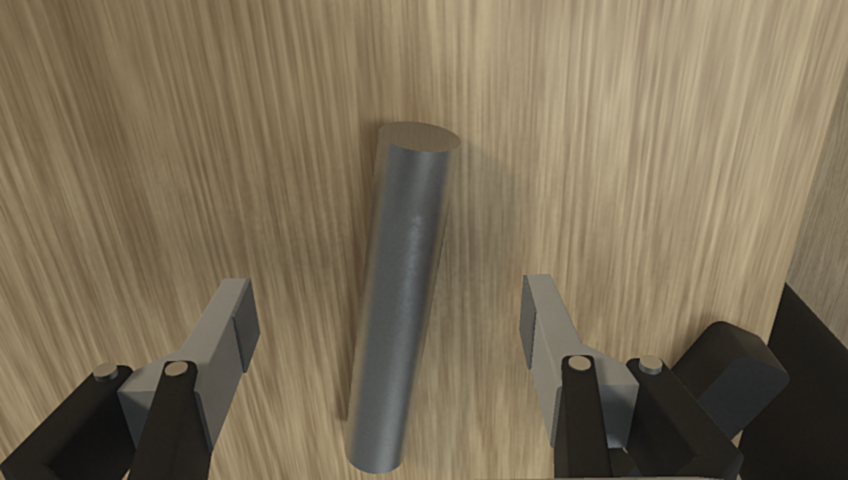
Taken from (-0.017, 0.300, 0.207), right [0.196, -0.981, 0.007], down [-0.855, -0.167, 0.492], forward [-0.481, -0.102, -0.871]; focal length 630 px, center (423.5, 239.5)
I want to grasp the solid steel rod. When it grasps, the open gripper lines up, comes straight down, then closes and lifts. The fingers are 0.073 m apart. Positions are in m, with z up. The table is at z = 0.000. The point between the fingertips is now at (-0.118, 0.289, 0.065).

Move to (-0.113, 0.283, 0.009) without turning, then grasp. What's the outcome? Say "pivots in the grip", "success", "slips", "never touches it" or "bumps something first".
pivots in the grip

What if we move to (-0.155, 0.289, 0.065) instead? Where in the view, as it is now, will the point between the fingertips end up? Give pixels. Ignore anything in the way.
(367, 404)

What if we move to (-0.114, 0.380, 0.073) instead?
(26, 254)
